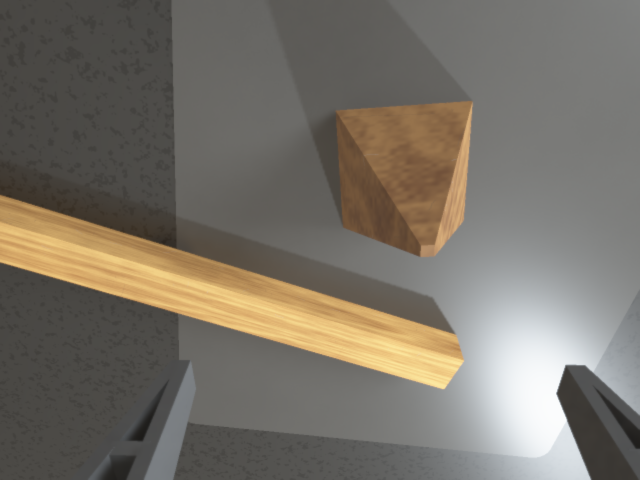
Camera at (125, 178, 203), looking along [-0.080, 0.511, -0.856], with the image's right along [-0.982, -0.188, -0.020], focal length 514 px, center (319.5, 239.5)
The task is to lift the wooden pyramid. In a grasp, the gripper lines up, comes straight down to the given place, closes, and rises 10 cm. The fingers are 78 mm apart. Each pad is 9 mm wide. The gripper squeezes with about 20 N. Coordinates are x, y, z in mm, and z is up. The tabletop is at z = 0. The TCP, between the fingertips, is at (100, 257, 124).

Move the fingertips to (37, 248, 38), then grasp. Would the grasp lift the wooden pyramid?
No.
